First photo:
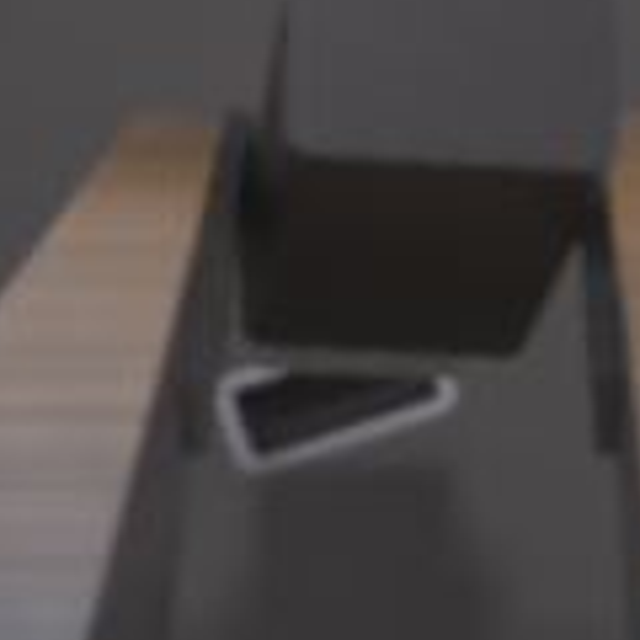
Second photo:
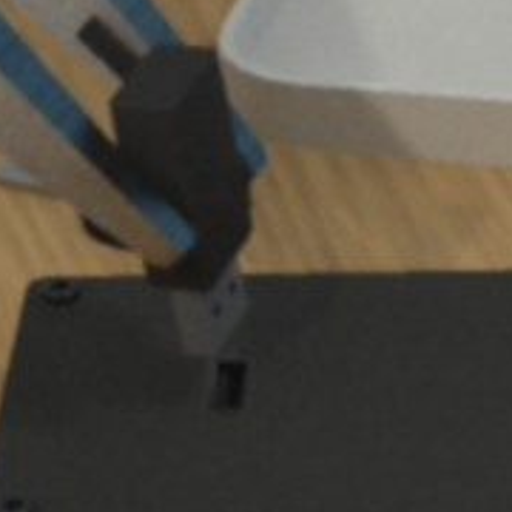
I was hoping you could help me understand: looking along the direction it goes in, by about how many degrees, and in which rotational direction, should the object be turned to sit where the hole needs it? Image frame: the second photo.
20° counterclockwise
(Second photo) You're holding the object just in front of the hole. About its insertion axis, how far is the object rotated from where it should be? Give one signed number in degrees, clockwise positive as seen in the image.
+20°
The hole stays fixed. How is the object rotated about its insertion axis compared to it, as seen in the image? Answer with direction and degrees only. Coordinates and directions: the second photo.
clockwise 20 degrees
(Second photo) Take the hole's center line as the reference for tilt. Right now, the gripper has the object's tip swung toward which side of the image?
Right
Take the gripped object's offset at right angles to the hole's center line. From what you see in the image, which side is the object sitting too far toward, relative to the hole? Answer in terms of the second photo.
The left
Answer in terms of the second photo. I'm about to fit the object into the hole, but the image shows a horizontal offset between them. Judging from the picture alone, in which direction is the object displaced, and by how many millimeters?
Left, 1.0 mm.
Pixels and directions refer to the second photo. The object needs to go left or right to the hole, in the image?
Right
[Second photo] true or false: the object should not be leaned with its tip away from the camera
true
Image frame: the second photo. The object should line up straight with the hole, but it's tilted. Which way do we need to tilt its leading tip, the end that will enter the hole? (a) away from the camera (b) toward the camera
b
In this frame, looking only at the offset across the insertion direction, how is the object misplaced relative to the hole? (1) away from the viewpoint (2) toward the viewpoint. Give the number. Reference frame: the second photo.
2
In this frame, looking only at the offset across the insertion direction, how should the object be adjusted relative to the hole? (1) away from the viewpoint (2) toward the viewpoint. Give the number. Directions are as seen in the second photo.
1
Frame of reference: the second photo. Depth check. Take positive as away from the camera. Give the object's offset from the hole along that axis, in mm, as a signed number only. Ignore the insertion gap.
-1.2
